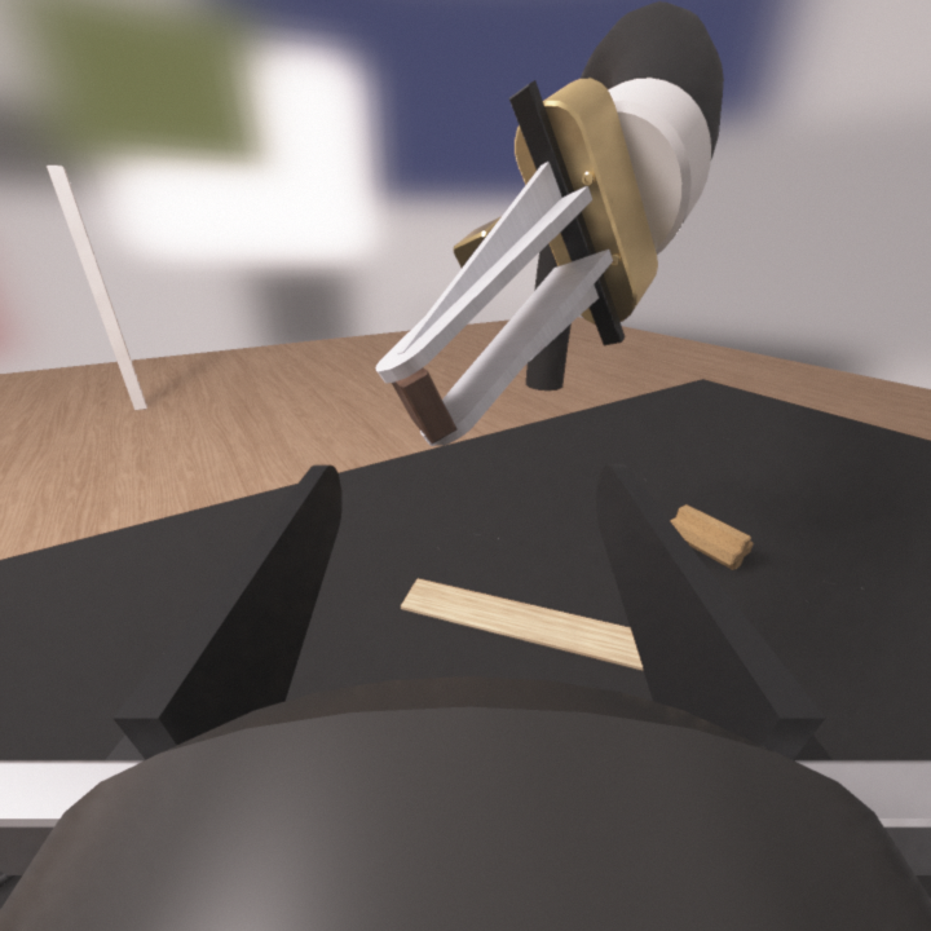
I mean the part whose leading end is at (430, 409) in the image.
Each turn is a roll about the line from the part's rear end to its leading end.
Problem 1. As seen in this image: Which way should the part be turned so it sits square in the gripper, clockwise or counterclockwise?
Counterclockwise
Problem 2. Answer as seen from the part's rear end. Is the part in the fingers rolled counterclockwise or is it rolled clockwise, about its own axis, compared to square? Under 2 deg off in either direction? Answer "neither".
Counterclockwise
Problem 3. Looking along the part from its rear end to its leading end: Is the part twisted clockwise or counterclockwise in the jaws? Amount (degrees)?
Counterclockwise, 6 deg
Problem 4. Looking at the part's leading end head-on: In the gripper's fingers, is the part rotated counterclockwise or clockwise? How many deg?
Clockwise, 6 deg
